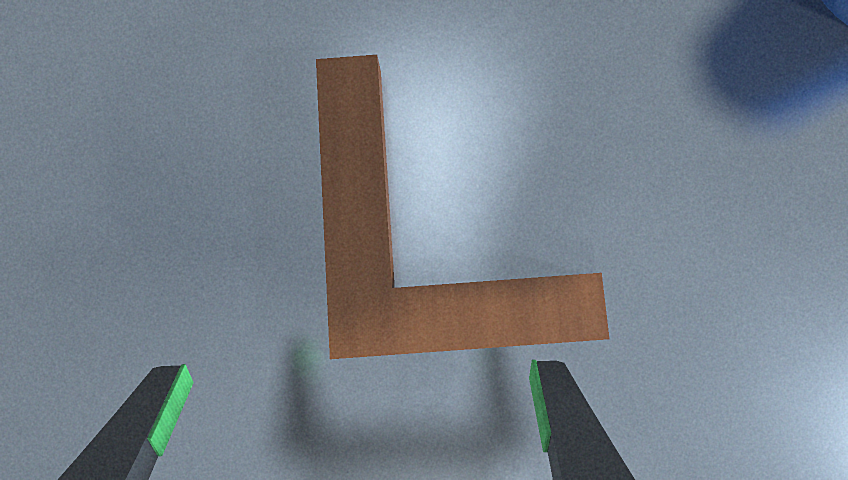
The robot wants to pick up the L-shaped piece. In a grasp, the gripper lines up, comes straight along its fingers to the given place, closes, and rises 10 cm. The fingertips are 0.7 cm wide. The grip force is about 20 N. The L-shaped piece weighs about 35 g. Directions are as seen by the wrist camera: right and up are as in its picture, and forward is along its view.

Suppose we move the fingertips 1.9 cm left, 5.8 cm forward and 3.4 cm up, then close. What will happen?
It's held firmly, and lifts cleanly.

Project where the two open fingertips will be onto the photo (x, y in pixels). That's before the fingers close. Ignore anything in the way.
(207, 240) and (446, 236)
